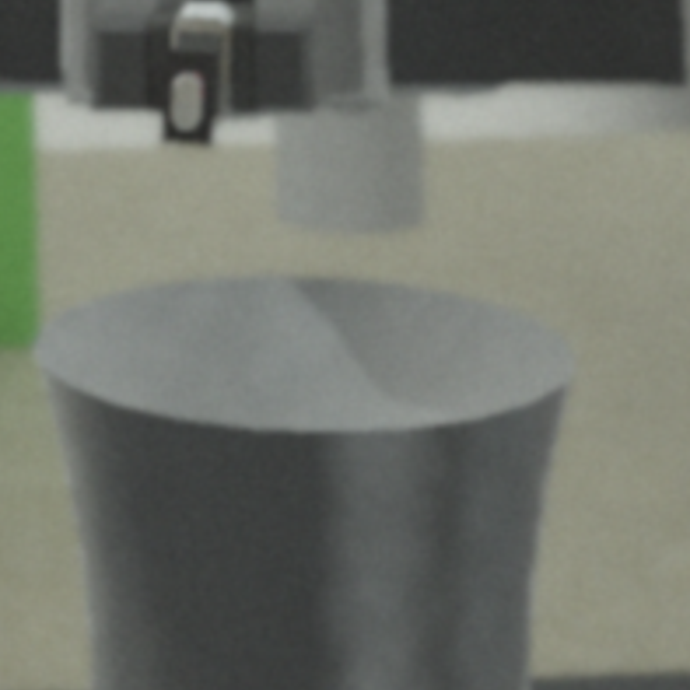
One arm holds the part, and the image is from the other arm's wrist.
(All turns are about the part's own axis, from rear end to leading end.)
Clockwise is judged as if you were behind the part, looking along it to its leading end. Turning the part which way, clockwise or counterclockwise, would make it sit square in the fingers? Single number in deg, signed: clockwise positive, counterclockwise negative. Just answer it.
+3.8
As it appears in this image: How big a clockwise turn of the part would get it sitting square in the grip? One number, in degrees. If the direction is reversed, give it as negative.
-3.8
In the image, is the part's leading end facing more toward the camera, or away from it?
toward
